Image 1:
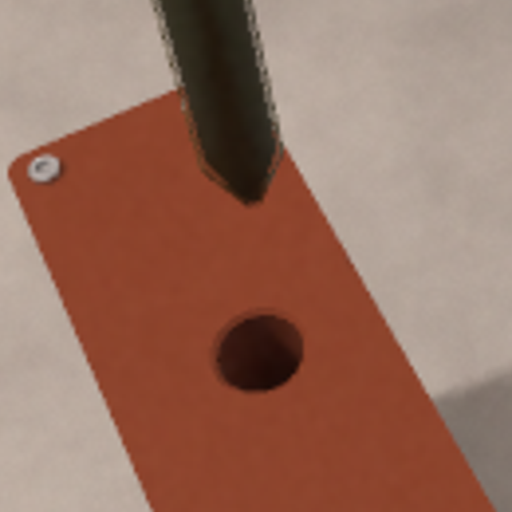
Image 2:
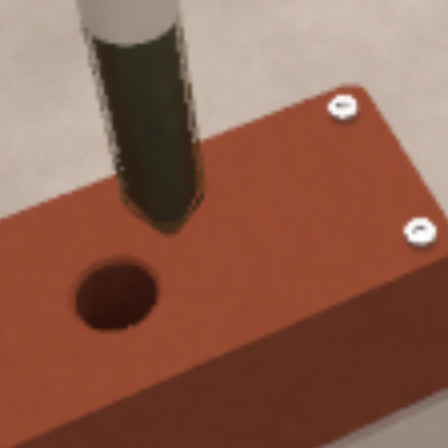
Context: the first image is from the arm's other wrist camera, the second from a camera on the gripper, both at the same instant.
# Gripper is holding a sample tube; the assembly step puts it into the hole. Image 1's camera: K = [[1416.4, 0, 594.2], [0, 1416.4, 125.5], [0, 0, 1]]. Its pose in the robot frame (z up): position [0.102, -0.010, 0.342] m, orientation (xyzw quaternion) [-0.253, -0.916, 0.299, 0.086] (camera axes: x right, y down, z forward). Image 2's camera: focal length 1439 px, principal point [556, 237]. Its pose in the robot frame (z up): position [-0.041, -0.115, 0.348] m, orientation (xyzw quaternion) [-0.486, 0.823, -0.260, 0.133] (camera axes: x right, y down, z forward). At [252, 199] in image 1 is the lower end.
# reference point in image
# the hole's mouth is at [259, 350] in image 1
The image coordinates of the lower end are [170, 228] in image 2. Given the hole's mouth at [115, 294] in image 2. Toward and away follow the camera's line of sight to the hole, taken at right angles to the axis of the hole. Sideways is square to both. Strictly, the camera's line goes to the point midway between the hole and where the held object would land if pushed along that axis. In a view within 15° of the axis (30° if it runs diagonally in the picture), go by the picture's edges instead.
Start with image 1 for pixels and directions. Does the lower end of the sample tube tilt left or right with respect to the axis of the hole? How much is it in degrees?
3° left
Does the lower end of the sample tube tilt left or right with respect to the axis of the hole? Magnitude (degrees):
3° left
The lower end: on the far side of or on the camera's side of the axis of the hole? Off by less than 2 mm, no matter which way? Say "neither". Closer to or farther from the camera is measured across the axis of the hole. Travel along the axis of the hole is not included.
far side
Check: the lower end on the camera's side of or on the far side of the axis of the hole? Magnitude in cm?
1.12 cm to the far side
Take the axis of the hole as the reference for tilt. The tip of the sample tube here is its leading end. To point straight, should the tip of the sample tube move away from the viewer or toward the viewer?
away
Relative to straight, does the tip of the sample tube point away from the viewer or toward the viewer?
toward
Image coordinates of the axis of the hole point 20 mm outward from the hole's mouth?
[232, 282]
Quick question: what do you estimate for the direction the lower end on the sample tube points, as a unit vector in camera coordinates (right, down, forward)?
[-0.02, 0.66, 0.75]
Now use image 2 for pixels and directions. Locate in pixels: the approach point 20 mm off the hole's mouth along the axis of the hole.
[84, 222]
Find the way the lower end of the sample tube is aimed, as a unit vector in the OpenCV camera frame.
[-0.12, 0.54, 0.83]
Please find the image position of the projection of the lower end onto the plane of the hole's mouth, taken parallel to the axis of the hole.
[195, 303]
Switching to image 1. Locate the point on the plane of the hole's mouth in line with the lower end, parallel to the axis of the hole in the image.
[278, 275]
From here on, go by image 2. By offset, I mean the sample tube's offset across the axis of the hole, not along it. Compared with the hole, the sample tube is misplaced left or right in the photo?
Right
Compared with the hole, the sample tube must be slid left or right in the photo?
Left
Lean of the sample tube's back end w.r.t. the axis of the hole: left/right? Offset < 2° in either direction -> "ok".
right
